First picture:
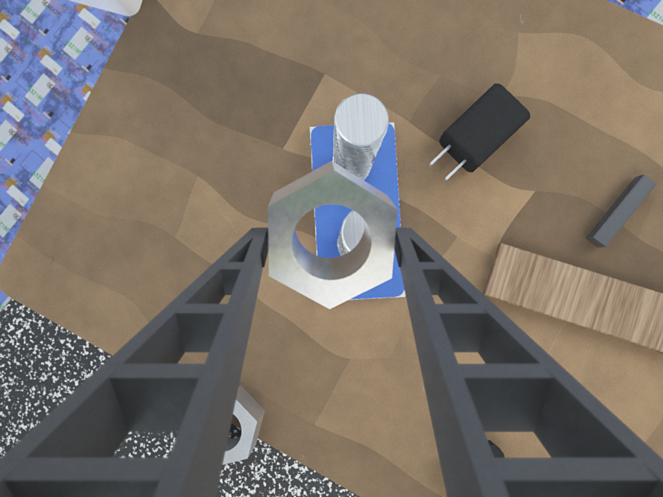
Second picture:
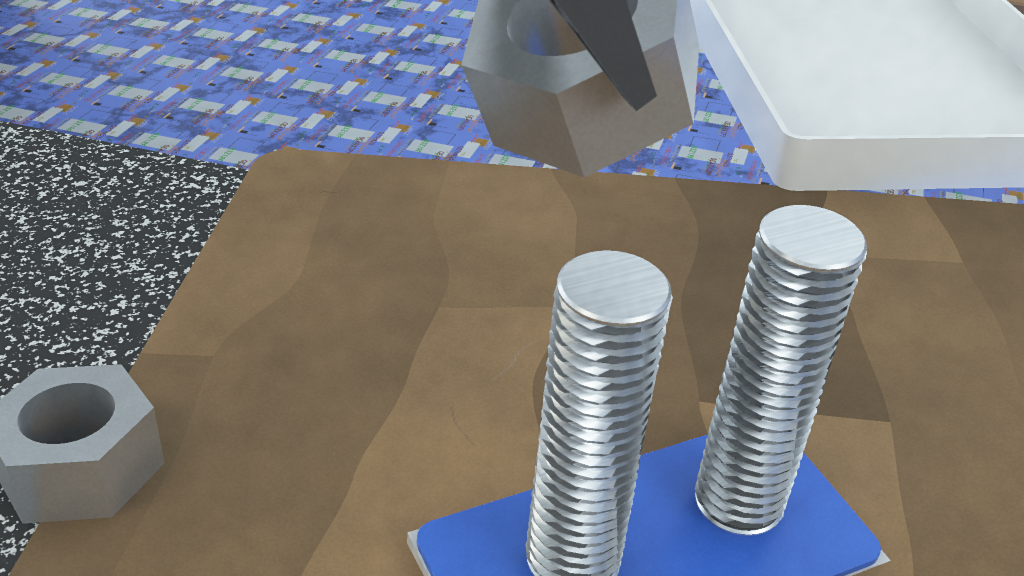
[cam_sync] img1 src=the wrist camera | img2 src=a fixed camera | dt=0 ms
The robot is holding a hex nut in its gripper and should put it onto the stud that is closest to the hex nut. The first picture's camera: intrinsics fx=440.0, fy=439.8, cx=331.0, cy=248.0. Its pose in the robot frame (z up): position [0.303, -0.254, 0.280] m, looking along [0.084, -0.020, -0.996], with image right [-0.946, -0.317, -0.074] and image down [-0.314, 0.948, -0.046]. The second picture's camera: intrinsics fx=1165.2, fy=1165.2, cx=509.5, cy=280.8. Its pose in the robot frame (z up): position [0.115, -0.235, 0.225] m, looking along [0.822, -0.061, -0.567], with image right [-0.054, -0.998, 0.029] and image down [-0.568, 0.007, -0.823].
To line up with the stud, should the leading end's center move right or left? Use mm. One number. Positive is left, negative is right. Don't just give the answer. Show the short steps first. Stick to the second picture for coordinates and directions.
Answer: Leading end at (597, 96), stud at (614, 283)
Gap along the axis ≈ 33.6 mm
Pushed straight on, it lands at (579, 236)
Its miss has a component of 40.9 px left
Scale that way ≈ 4.87 px/mm
Offset = 40.9 / 4.87 = 8.4 mm
Answer: -8.4

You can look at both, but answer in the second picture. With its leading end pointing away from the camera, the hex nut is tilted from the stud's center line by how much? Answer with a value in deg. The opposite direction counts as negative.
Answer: 13

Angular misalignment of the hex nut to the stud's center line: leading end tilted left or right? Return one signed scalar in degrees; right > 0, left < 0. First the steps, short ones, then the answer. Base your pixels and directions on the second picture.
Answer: Leading end at (597, 96)
10 mm back along its center line: (585, 56)
If it were straight, that would be at (603, 49)
The difference has a component of 16.7 px left
At about 5.35 px/mm, that's 16.7 / 5.35 = 3.1 mm
Its tail end leans asin(3.1 / 10) = 18° that way, so its leading end points right
Answer: 18

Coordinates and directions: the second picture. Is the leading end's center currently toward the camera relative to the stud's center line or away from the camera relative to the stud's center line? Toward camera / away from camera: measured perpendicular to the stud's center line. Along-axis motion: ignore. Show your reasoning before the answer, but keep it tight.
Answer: Leading end at (597, 96), stud at (614, 283)
Gap along the axis ≈ 33.6 mm
Pushed straight on, it lands at (579, 236)
Its miss has a component of 42.1 px away from the camera
Scale that way ≈ 2.93 px/mm
Offset = 42.1 / 2.93 = 14.4 mm
Answer: Away
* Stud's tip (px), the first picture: (368, 232)
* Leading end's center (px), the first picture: (329, 224)
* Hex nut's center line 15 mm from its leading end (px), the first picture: (331, 238)
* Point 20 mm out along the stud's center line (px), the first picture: (373, 228)
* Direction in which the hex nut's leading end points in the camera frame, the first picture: [-0.03, -0.33, 0.94]
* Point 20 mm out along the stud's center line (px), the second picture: (627, 201)
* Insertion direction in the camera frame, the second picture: [-0.06, 0.78, 0.62]
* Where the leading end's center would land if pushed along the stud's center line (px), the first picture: (329, 233)

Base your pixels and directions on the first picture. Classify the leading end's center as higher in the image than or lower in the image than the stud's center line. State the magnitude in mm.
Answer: 0.2 mm lower

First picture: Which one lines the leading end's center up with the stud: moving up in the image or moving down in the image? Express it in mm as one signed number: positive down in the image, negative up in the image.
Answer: -0.2
